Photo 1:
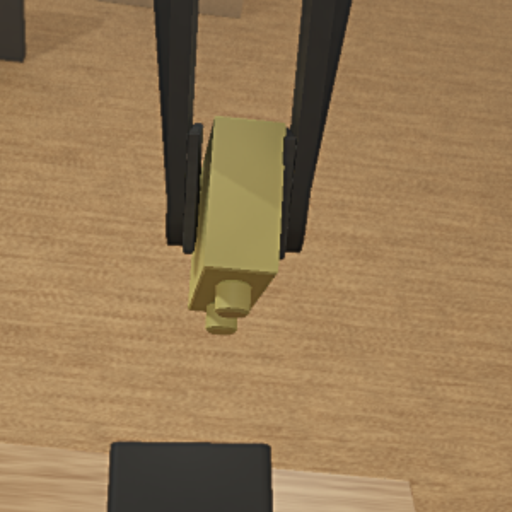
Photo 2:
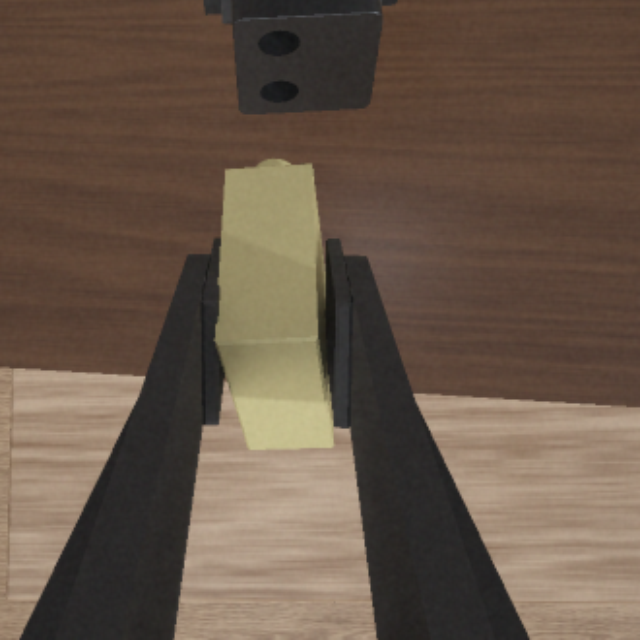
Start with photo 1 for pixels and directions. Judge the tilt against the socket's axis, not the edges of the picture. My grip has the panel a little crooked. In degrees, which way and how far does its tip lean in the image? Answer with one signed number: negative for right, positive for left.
4°
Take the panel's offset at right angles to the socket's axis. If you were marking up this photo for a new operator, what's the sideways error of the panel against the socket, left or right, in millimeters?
Right, 1.7 mm
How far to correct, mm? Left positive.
1.7 mm
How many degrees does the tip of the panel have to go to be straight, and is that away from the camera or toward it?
11°, toward the camera
